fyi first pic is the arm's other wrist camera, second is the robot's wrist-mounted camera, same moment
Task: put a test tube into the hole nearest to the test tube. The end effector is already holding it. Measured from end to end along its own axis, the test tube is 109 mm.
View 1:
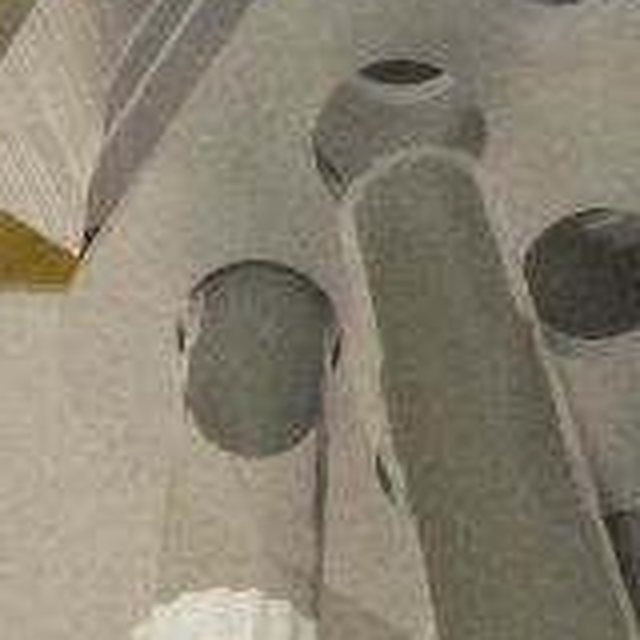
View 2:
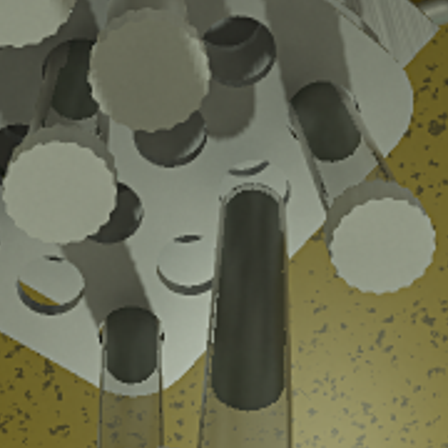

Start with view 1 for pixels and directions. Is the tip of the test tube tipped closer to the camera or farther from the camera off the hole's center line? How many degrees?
1 degree farther
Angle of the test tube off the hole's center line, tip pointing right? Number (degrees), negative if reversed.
-6
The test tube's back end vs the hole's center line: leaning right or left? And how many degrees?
6 degrees right
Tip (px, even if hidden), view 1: [419, 215]
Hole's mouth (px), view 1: [401, 147]
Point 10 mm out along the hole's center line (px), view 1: [401, 198]
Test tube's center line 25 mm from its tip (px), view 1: [457, 359]
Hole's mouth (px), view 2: [254, 192]
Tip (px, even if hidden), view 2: [252, 211]
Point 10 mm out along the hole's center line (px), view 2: [259, 212]
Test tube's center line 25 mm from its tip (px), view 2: [251, 270]
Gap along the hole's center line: 11.5 mm
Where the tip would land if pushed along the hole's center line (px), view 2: [247, 188]
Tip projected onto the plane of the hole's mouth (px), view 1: [418, 156]
